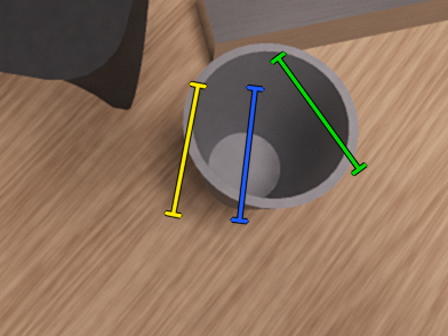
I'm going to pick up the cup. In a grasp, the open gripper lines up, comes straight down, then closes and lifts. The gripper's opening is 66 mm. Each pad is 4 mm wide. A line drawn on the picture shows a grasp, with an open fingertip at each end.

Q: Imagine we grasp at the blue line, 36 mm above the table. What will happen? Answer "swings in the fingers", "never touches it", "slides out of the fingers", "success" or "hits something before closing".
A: hits something before closing
